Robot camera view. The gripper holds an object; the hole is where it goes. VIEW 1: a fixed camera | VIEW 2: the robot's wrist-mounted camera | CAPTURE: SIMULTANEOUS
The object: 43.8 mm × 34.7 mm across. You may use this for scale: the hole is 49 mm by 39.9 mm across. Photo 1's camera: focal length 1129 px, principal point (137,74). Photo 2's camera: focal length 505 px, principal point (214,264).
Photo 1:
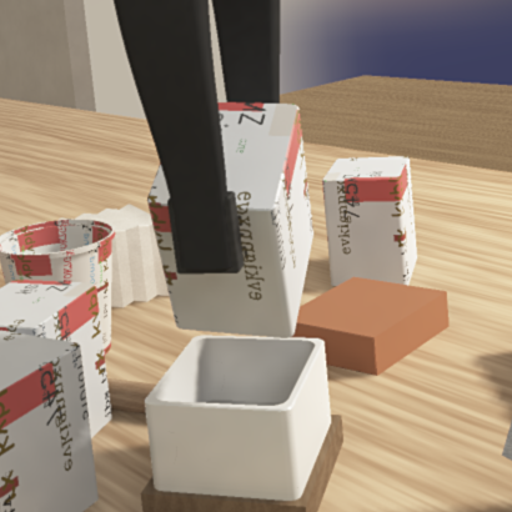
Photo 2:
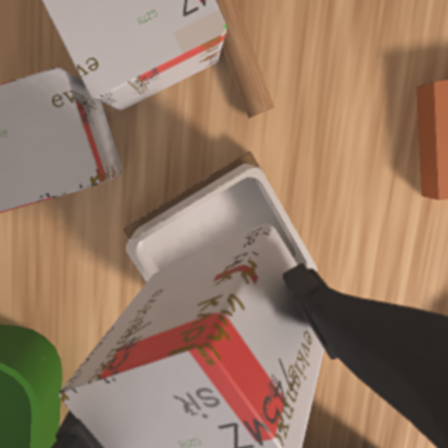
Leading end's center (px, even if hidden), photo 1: (246,277)
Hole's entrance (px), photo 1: (237,368)
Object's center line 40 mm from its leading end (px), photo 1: (229,178)
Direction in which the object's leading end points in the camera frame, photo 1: [0.17, 0.80, 0.58]
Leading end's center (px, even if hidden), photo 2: (237,298)
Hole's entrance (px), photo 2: (222,259)
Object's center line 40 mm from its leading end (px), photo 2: (186,397)
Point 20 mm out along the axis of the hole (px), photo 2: (226,273)
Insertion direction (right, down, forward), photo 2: [-0.04, -0.23, 0.97]
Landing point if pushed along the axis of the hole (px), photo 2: (230,273)
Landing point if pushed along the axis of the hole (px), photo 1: (255,369)
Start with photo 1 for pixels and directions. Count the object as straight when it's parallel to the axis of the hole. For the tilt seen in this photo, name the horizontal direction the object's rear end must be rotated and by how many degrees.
Right, 3°
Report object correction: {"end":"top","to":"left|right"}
{"end":"top","to":"right"}
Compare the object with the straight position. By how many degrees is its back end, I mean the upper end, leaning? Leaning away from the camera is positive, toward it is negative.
-28°
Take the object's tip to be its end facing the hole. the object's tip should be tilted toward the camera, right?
yes
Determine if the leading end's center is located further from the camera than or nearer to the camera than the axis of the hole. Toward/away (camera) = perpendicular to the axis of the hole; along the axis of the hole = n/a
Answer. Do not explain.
Nearer
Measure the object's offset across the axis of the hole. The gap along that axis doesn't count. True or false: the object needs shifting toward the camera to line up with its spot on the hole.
False
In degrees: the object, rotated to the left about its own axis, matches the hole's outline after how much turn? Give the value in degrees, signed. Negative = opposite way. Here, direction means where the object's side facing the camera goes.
1
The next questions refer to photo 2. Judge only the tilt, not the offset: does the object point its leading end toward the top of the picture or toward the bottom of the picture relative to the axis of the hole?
Up
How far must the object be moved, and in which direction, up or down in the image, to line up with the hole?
4.9 mm up
